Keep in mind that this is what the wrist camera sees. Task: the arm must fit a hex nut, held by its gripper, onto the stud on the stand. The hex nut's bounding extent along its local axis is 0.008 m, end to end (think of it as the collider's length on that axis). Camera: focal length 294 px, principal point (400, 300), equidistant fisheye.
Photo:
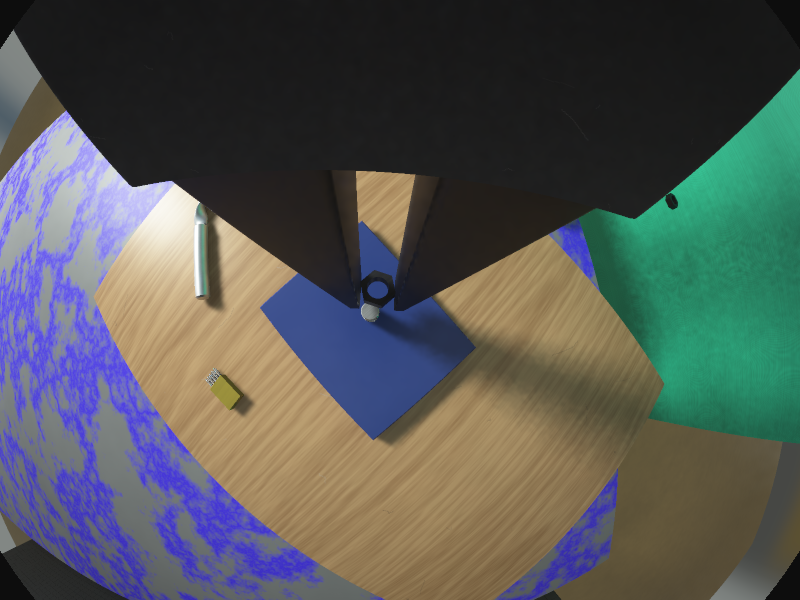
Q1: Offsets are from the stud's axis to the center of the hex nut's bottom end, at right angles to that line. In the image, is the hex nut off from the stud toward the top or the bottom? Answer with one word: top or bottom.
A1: top
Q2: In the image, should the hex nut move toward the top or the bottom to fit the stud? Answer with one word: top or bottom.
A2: bottom
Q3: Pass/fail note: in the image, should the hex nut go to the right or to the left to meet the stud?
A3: To the left
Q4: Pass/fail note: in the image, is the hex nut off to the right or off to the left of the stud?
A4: Off to the right
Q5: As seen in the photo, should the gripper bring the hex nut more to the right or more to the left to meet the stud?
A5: It should bring it more to the left.
